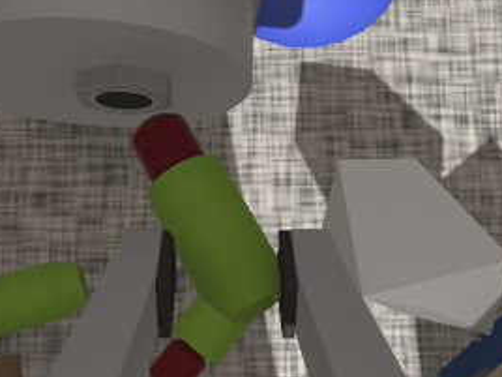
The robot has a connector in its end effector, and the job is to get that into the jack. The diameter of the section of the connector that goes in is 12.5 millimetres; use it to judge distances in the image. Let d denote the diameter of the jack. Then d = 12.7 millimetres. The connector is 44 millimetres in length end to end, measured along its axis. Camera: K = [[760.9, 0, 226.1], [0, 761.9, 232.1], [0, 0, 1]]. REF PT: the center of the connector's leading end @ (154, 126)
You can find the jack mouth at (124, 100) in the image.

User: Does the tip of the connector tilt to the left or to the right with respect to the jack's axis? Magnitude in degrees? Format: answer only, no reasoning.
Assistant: 27 degrees left
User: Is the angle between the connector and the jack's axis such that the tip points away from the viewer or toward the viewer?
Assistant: Away
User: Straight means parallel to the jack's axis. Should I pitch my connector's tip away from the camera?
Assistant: No.
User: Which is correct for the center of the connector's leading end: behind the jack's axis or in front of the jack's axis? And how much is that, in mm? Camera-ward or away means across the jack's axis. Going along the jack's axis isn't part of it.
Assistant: 9.3 mm in front
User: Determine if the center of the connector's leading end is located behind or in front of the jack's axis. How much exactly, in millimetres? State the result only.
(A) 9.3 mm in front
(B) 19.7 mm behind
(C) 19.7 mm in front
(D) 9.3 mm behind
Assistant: A
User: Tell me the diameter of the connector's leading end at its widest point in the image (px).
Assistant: 42
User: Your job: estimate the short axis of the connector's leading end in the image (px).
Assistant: 21
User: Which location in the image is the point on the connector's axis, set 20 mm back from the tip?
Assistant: (198, 204)
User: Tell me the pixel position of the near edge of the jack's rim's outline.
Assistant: (123, 91)
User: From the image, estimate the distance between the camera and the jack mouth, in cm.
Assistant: 17.1 cm
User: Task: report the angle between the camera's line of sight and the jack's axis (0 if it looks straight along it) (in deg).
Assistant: 72
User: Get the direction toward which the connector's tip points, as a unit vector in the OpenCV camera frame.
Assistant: [-0.47, -0.82, 0.33]
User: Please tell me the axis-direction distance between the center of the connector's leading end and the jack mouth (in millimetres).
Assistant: 8.1
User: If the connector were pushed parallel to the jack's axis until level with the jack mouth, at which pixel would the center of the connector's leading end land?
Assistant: (155, 88)
